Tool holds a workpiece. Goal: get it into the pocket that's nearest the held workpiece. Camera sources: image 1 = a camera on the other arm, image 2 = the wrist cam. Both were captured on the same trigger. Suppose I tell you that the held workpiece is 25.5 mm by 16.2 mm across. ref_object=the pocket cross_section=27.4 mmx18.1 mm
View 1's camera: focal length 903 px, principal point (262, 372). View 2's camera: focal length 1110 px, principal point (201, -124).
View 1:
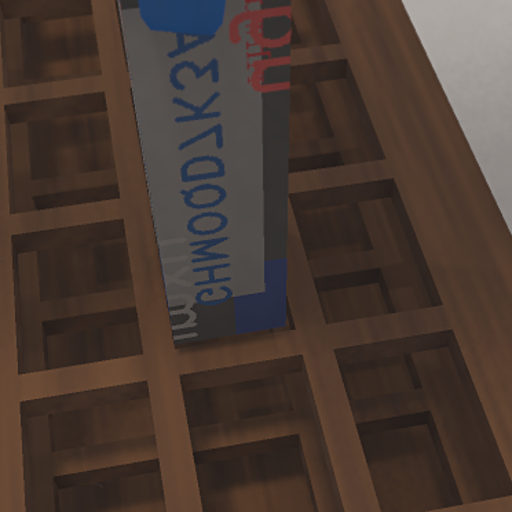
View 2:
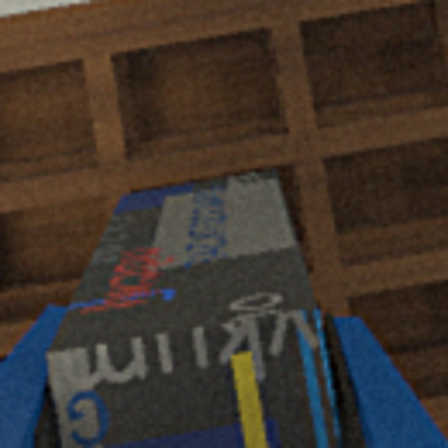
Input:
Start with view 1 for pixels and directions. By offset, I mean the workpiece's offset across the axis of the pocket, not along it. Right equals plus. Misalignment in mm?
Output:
-0.6 mm
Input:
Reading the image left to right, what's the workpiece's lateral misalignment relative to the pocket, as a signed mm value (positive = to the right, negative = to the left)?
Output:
-0.6 mm
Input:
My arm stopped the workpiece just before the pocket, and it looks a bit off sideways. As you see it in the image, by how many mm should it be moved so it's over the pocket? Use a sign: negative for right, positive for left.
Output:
-0.6 mm
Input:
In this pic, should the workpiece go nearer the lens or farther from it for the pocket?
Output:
Farther
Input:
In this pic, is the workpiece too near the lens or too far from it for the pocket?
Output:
Too near
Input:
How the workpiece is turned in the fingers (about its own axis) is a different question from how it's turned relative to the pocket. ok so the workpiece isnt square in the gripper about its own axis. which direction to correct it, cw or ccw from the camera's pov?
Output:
cw
